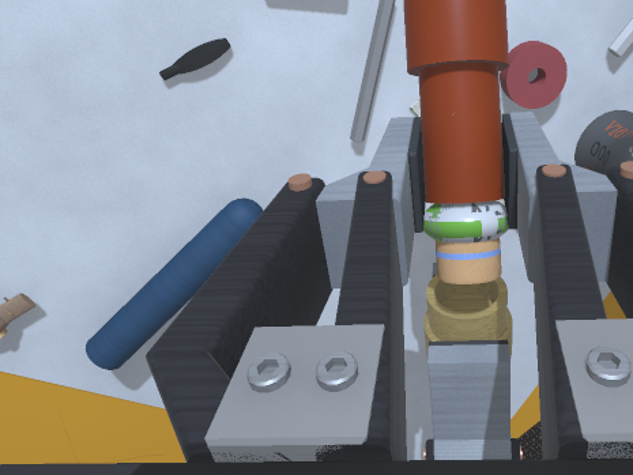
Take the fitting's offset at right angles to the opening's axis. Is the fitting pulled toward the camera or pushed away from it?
pulled

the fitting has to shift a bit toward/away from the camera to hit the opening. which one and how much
away, 11.6 mm

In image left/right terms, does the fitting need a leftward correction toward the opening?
Yes

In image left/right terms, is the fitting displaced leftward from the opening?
No

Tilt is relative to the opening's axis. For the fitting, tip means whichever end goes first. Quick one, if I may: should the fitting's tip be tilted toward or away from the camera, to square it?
Away
